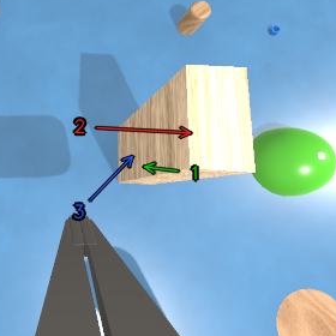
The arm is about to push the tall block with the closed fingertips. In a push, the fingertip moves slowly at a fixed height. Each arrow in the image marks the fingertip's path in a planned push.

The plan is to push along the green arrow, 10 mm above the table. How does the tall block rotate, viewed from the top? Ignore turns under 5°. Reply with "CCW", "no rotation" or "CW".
CW

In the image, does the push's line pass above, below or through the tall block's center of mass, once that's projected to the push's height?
Below it

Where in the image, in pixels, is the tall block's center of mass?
[163, 142]

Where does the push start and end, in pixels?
From [178, 171] to [144, 166]
